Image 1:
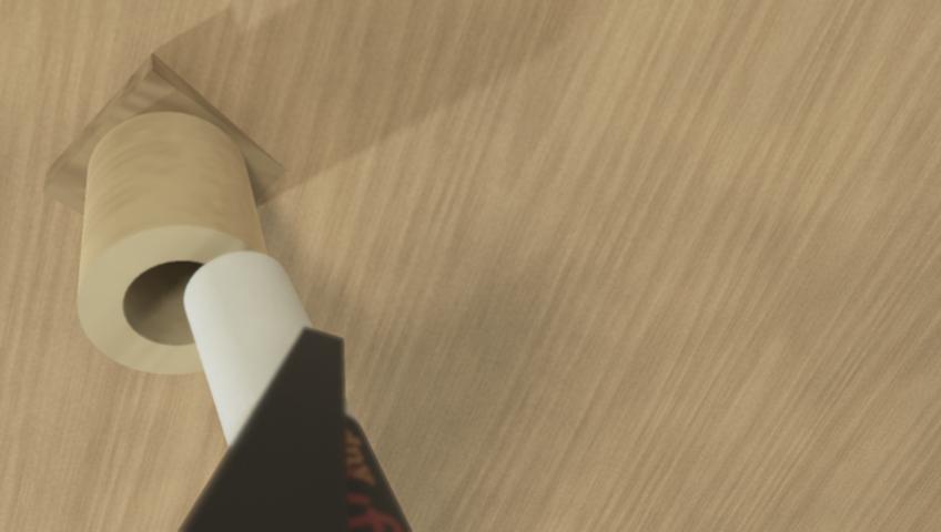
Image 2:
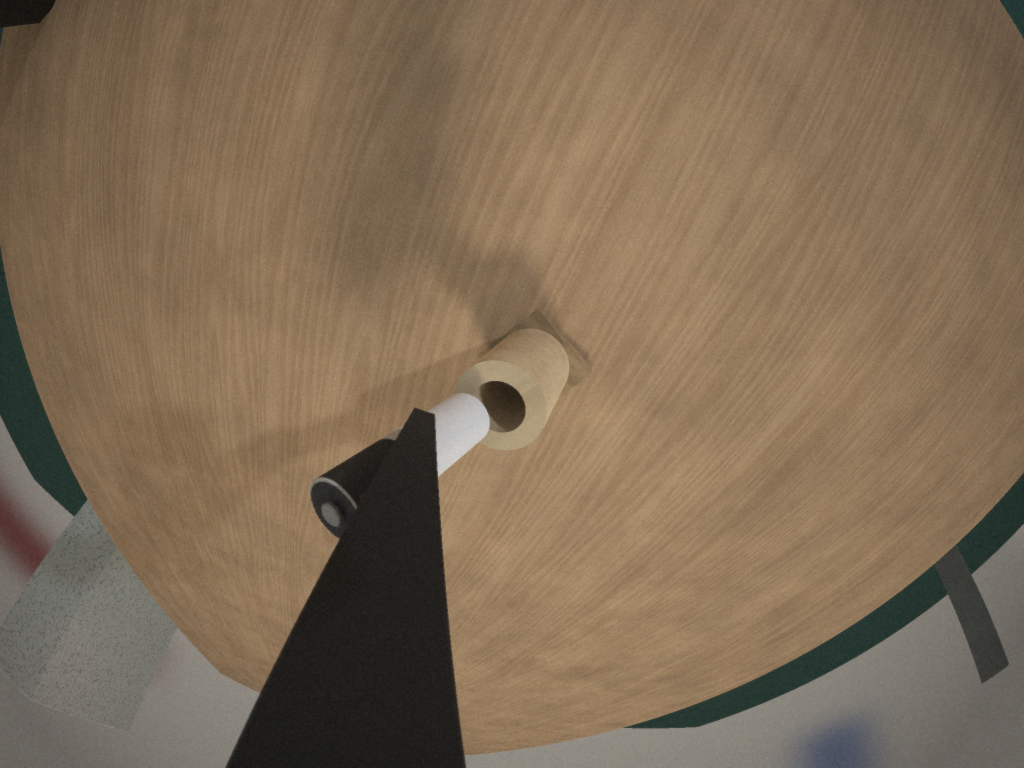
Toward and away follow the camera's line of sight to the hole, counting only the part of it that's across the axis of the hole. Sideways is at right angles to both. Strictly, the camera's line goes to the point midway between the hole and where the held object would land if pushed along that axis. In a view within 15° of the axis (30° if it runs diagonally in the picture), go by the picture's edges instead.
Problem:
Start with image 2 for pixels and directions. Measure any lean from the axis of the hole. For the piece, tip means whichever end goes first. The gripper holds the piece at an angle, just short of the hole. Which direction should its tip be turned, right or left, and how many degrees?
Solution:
Left, 7 degrees
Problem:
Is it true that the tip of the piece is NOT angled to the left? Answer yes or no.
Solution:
yes
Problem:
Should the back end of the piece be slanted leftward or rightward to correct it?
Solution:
It should be slanted rightward.
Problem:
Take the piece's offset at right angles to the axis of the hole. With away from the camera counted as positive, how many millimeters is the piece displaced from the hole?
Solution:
7.0 mm
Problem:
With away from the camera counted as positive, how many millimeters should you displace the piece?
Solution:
-7.0 mm
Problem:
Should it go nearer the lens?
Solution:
Yes
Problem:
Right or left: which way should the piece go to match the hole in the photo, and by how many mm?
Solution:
Right, 4.7 mm
